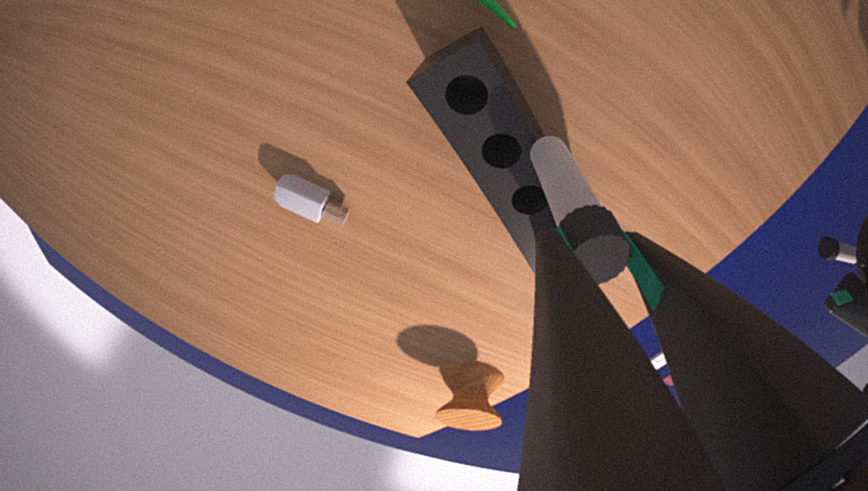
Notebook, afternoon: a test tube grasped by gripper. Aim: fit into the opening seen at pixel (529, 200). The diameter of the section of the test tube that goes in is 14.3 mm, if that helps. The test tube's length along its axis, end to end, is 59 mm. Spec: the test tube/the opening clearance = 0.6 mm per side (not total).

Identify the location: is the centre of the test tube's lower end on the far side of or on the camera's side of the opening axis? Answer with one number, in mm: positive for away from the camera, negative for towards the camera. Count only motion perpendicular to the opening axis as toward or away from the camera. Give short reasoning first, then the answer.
Leading end at (548, 151), opening at (529, 200)
Gap along the axis ≈ 1.0 mm
Pushed straight in, it lands at (547, 150)
Its miss has a component of 46.6 px towards the camera
Scale that way ≈ 2.12 px/mm
Offset = 46.6 / 2.12 = 22.0 mm
So: -22.0
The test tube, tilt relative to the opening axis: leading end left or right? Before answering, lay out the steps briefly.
Leading end at (548, 151)
50 mm back along its center line: (589, 238)
If it were straight, that would be at (566, 241)
The difference has a component of 23.1 px right
At about 3.67 px/mm, that's 23.1 / 3.67 = 6.3 mm
Its back end leans asin(6.3 / 50) = 7° that way, so its leading end points left
So: Left
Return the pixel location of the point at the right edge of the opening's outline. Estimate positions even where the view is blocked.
(547, 198)
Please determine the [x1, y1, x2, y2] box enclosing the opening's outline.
[511, 185, 547, 214]
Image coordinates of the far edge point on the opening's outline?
(532, 214)
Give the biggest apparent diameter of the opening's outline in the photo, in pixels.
36
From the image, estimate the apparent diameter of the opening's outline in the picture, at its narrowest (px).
30
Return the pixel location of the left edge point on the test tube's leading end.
(531, 155)
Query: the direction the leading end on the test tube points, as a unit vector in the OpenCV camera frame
[0.04, -0.67, 0.74]
